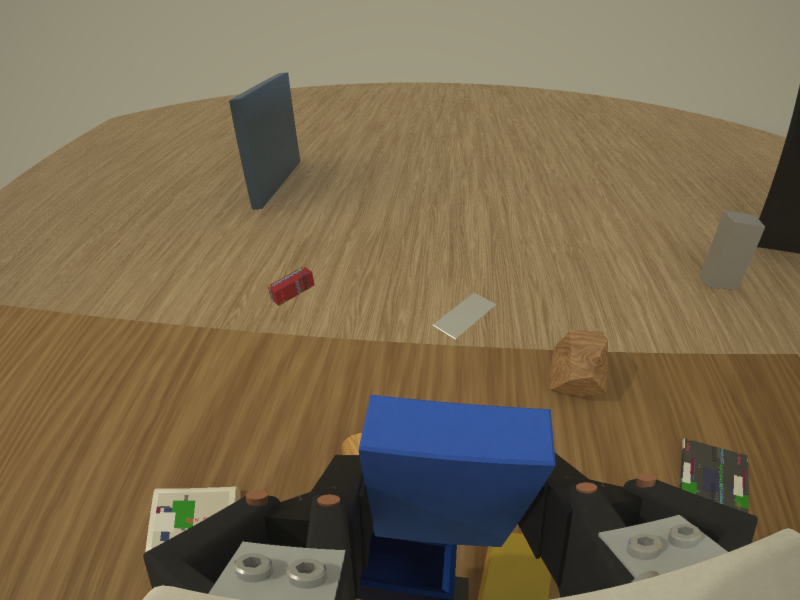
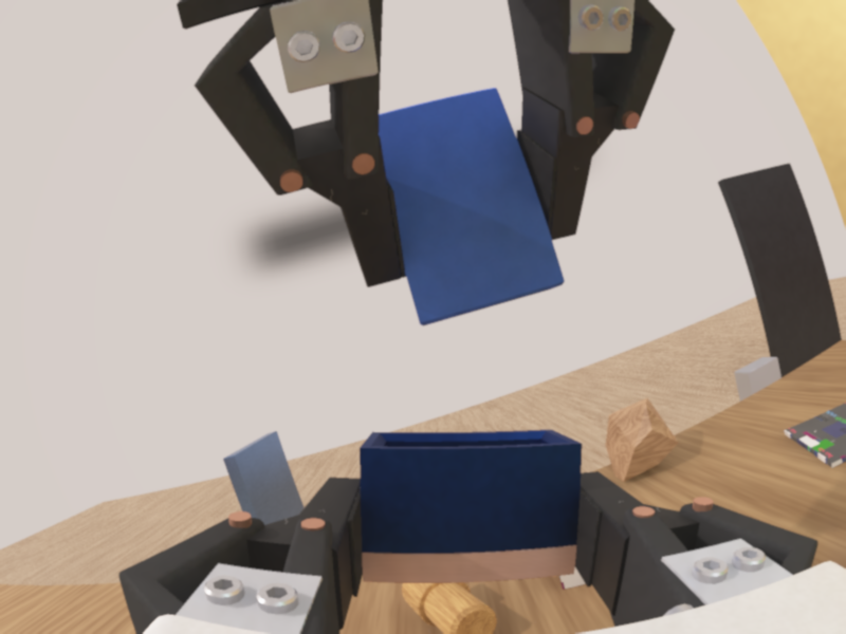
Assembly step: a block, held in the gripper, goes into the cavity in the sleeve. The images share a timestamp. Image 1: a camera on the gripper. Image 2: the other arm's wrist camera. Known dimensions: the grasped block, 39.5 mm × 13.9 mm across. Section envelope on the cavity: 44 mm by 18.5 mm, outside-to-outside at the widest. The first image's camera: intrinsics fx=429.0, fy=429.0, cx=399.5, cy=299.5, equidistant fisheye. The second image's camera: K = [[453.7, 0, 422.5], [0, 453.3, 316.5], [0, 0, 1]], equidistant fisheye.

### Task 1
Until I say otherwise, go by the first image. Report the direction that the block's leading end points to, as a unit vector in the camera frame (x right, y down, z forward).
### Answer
[0.01, 0.75, 0.66]
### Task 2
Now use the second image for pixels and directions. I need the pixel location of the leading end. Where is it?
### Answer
(490, 306)
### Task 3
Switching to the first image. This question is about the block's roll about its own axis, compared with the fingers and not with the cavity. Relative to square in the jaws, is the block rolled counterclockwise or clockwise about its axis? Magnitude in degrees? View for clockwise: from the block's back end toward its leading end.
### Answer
8° clockwise
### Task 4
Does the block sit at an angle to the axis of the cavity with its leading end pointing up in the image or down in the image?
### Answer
up
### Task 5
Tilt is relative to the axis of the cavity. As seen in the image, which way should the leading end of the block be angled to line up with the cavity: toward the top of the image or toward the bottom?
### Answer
bottom
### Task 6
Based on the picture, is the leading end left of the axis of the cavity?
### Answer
no
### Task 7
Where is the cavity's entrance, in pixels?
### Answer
(390, 557)
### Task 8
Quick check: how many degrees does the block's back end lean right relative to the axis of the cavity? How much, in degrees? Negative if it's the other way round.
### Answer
-16
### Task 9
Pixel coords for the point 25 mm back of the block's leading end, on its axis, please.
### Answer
(446, 494)
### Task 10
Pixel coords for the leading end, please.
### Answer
(440, 523)
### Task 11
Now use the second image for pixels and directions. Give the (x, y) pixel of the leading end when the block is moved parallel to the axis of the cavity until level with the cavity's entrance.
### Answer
(491, 437)
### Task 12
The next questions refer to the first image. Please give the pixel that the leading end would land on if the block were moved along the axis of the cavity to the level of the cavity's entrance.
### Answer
(408, 554)
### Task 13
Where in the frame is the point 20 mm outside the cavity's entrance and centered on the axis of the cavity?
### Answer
(405, 542)
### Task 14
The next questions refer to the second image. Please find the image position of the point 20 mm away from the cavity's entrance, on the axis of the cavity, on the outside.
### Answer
(468, 362)
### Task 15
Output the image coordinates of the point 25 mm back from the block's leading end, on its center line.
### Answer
(464, 219)
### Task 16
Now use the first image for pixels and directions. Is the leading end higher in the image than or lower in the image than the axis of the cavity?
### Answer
higher
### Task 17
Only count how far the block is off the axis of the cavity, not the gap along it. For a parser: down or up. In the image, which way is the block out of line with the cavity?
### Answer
up
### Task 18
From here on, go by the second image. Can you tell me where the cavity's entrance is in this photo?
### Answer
(468, 439)
